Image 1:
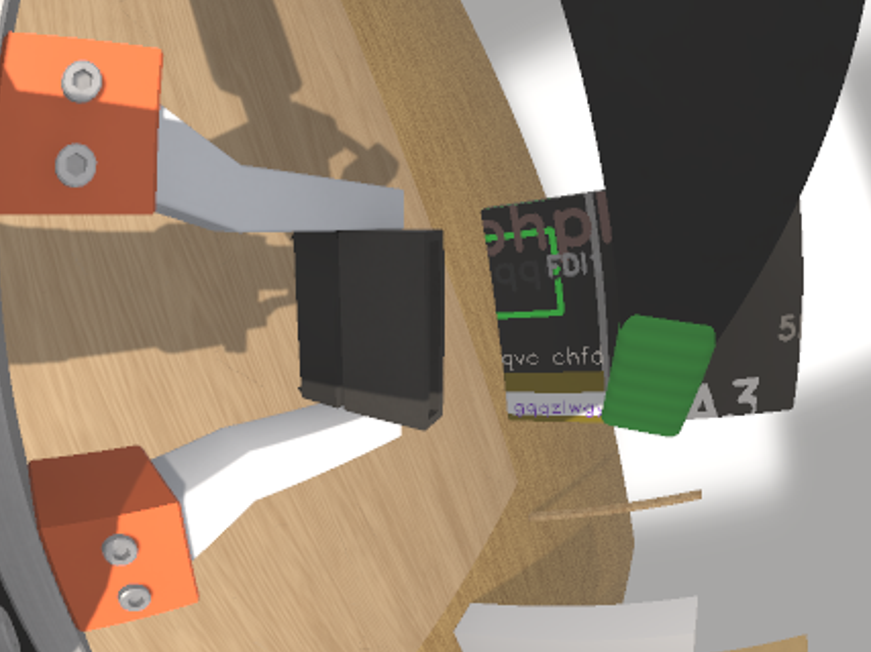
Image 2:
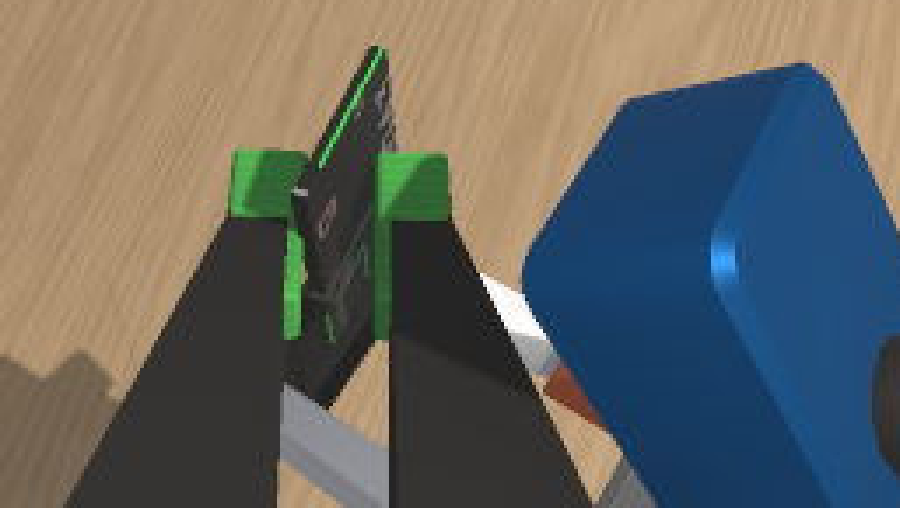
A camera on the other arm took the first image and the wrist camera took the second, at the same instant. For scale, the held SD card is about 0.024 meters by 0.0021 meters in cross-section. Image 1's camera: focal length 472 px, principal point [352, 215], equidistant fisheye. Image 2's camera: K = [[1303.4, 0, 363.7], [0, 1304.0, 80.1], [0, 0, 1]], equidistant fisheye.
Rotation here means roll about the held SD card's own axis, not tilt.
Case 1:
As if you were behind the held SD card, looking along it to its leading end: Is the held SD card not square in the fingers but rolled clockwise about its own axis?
Yes

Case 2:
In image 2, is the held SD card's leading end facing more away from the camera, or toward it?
Away

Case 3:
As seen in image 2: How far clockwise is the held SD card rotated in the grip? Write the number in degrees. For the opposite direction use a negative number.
+22
